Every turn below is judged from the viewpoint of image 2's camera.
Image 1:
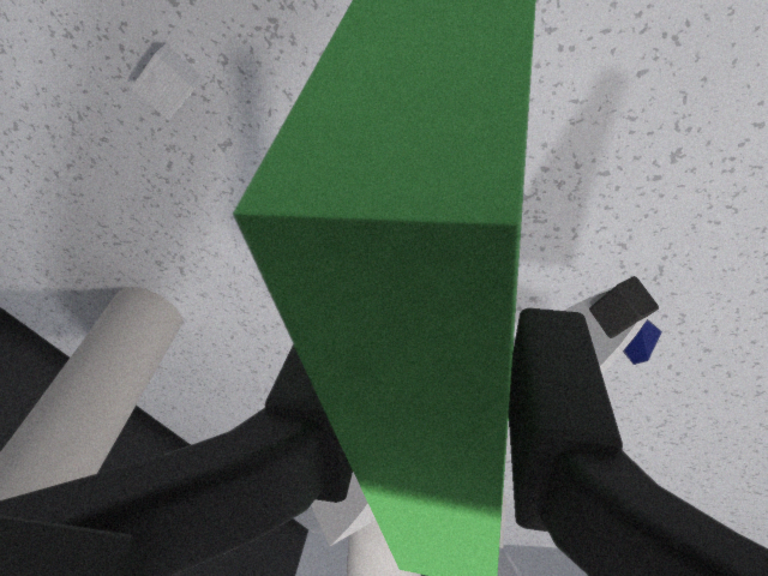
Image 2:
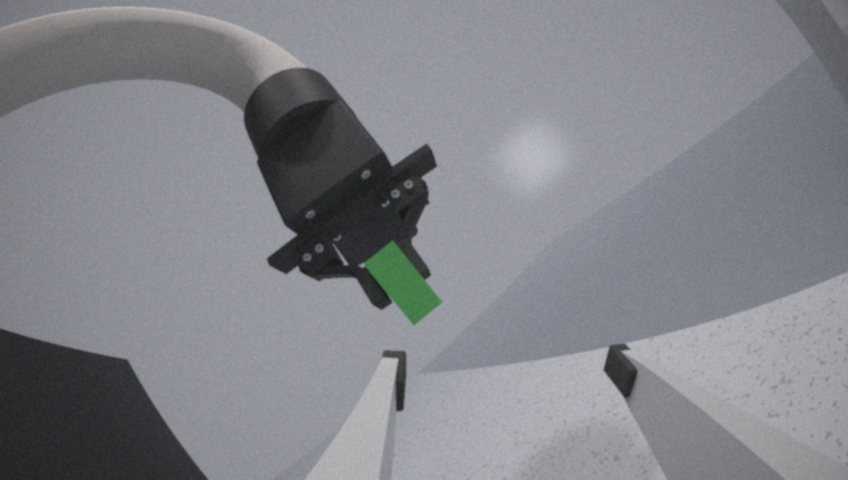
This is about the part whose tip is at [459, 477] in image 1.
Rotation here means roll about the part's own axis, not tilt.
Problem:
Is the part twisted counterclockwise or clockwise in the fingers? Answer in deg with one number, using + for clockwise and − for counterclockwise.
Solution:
-3.7
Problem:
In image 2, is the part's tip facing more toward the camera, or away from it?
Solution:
toward
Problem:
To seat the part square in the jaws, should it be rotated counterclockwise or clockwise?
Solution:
clockwise
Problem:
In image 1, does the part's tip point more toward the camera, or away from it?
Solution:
away
